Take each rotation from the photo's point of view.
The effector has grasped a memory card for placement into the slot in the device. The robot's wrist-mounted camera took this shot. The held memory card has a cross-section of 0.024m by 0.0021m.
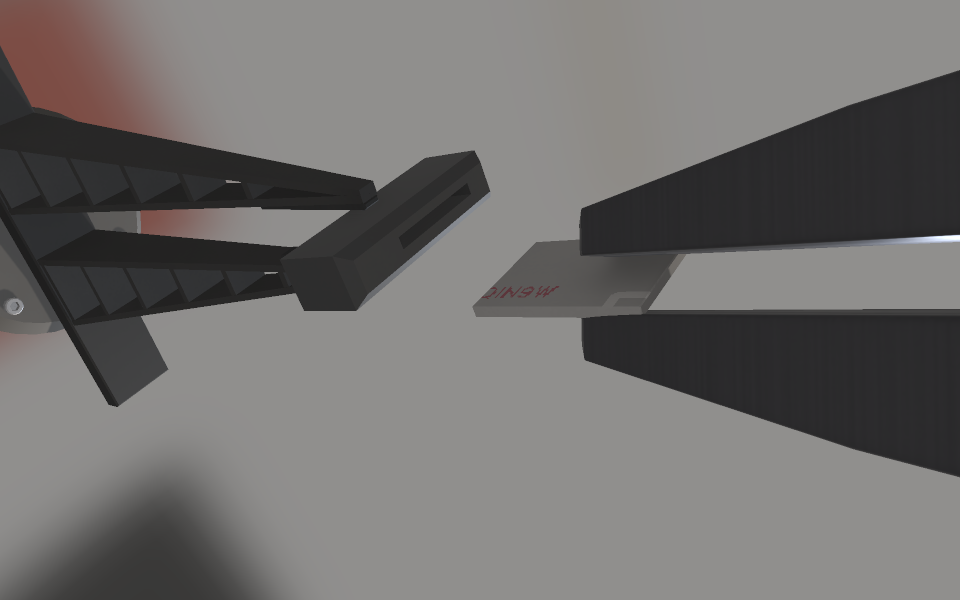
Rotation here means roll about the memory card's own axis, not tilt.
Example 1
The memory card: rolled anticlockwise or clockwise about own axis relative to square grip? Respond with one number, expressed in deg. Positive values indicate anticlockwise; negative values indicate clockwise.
29.8
